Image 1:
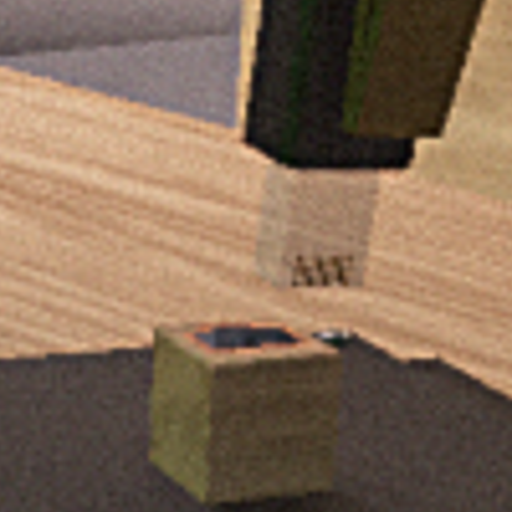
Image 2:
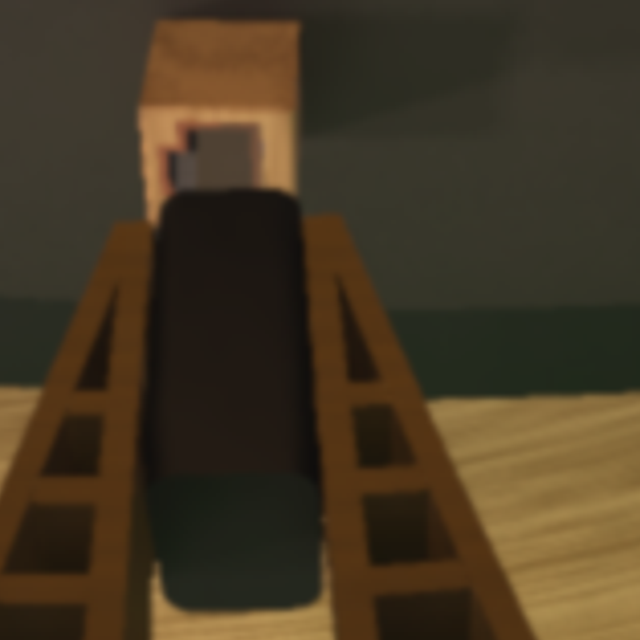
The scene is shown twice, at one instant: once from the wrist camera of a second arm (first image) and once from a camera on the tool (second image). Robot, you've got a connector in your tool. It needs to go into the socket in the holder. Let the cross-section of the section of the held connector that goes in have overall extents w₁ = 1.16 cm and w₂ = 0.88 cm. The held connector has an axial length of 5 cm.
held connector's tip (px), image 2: (233, 170)
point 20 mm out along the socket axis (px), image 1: (257, 173)

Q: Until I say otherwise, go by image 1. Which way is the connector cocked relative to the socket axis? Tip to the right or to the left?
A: left

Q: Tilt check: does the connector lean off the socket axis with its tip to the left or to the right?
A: left
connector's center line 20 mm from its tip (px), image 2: (233, 295)
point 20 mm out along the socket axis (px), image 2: (206, 298)
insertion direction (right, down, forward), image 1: [-0.06, 0.90, 0.43]
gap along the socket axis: 7 mm
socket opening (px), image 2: (219, 172)
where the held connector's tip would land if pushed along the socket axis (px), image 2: (237, 127)
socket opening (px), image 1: (247, 339)

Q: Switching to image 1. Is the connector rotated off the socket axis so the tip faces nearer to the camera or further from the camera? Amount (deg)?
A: further, 1.4 deg

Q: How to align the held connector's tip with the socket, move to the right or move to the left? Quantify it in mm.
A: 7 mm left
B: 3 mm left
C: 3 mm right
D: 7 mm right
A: A

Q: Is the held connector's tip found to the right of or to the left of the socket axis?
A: right
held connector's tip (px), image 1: (306, 280)
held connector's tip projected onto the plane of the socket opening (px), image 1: (302, 340)
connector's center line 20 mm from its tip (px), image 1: (332, 114)

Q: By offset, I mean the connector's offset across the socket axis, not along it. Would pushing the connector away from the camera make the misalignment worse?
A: Yes

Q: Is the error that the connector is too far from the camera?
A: Yes

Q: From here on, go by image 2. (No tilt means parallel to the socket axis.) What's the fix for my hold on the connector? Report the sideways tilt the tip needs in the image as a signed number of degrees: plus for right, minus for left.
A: 3.1°
